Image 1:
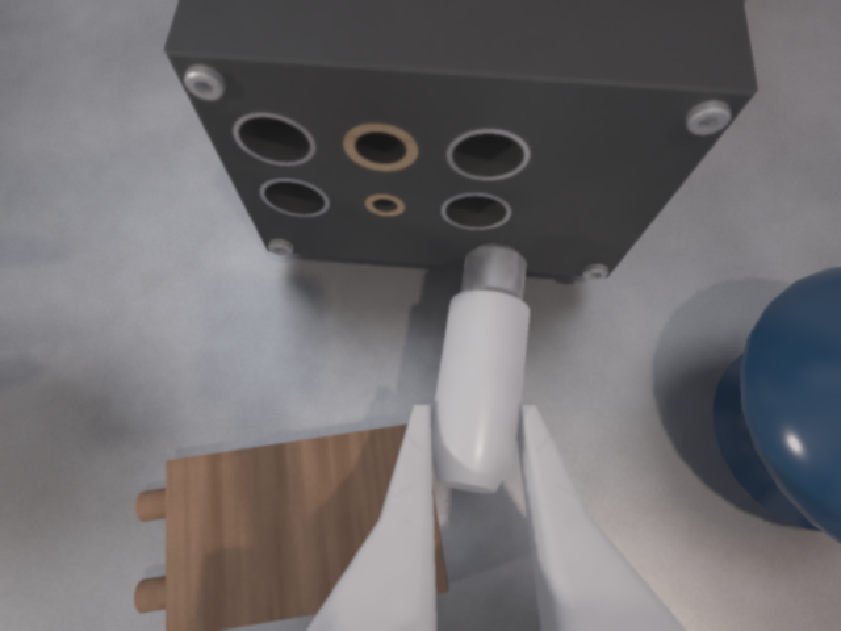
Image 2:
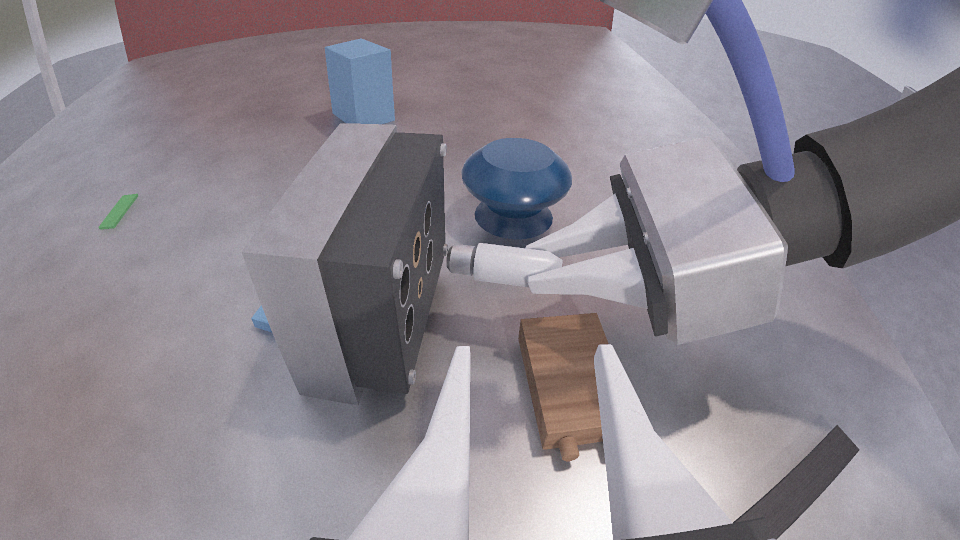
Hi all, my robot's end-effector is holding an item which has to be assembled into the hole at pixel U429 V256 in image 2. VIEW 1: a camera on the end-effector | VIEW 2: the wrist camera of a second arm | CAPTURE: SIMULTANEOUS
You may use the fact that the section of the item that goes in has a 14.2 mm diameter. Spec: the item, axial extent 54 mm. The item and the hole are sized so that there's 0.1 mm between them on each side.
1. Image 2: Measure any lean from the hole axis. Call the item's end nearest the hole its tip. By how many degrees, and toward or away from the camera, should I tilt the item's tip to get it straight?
5 degrees, toward the camera.
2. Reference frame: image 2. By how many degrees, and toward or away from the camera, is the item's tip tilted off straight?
5 degrees, away from the camera.
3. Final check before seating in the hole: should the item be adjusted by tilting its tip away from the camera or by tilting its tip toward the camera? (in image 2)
It should be adjusted by tilting its tip 5° toward the camera.
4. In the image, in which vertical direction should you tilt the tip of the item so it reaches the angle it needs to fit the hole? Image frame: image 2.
Down
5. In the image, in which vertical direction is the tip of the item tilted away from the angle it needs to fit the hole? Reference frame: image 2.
Up
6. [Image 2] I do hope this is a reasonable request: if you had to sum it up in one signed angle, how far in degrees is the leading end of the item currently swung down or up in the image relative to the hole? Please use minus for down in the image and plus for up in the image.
+2°
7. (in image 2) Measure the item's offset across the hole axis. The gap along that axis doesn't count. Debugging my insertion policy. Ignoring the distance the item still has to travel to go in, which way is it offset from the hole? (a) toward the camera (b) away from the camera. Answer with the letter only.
b
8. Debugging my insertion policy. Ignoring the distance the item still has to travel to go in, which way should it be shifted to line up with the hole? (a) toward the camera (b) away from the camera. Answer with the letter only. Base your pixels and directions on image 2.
a
